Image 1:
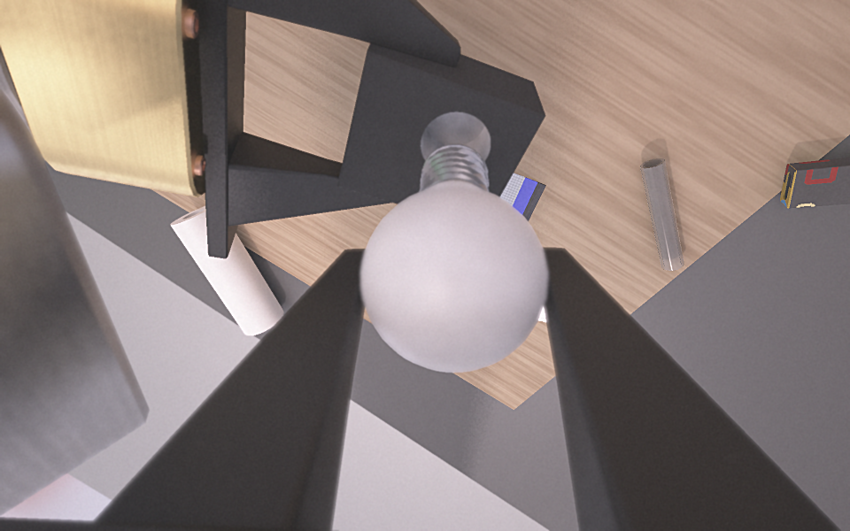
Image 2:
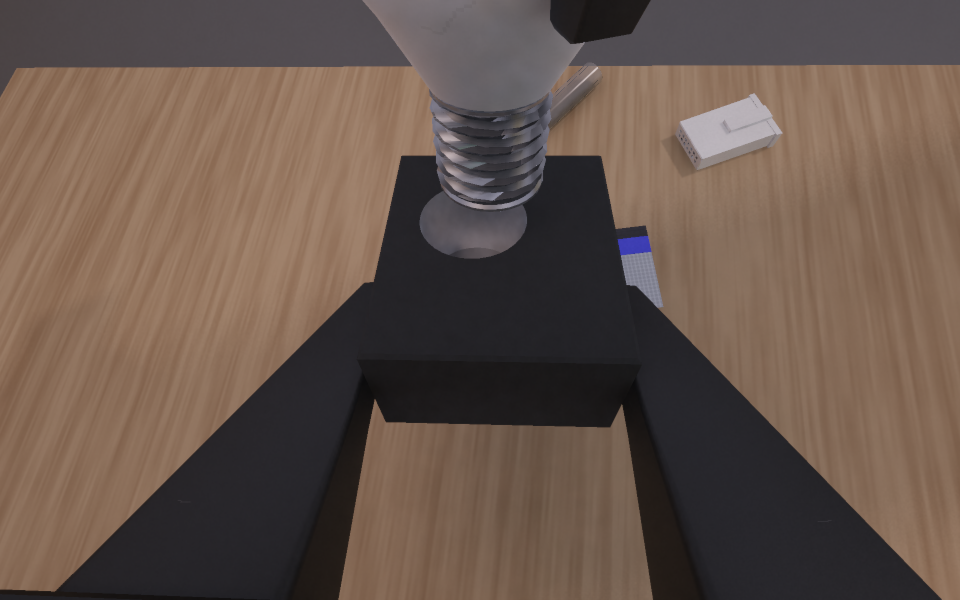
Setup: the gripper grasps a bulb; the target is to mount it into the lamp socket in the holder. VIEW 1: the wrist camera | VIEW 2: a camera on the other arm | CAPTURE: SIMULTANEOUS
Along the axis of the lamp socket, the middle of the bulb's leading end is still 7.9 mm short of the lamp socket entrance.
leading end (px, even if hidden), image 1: (454, 172)
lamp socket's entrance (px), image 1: (455, 145)
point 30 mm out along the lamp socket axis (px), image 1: (456, 215)
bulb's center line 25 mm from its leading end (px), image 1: (453, 235)
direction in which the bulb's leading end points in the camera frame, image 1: [0.06, -0.70, 0.71]
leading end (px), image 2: (490, 178)
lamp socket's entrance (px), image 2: (473, 218)
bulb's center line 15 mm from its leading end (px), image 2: (490, 89)
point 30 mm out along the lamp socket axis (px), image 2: (464, 36)
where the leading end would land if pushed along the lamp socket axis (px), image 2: (491, 215)
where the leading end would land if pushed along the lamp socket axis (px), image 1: (454, 156)
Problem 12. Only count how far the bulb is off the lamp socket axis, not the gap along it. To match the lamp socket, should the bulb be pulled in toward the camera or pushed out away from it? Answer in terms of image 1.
Pulled in
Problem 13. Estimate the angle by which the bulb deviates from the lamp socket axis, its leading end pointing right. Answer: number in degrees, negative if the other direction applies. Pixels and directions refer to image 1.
+0.7
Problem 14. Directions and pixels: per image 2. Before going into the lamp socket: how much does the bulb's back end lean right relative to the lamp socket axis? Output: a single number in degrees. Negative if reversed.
+0.2
